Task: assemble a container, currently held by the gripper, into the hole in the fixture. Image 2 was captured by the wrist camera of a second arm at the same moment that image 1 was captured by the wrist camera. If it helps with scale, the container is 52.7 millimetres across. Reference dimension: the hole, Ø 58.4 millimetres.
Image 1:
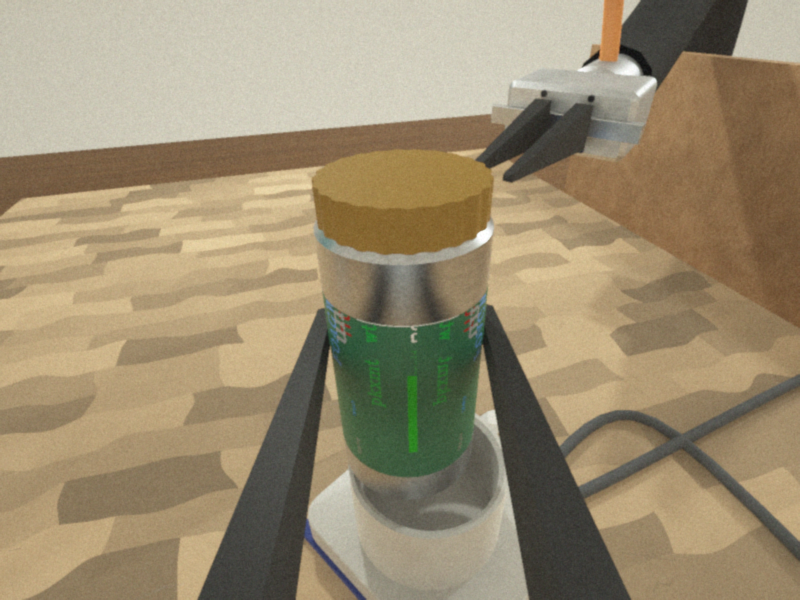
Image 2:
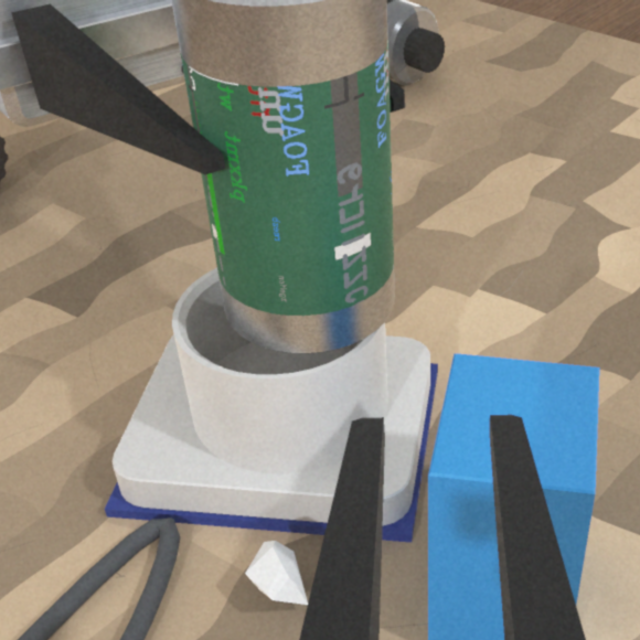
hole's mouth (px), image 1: (428, 458)
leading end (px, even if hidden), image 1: (408, 443)
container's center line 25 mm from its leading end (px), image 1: (407, 402)
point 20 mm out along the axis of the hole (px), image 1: (428, 426)
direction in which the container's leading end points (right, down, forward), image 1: [0.02, 0.83, 0.56]
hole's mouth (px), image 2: (279, 310)
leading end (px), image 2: (310, 304)
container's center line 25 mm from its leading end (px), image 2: (304, 236)
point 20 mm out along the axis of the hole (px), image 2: (272, 256)
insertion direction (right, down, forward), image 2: [0.00, 0.74, 0.67]
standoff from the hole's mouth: 1.9 mm
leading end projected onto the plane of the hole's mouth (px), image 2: (311, 309)
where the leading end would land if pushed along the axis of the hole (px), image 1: (408, 446)
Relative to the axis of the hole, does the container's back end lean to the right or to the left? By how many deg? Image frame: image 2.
0.0 deg
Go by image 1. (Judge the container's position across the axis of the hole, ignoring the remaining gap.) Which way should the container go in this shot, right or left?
It should go right.
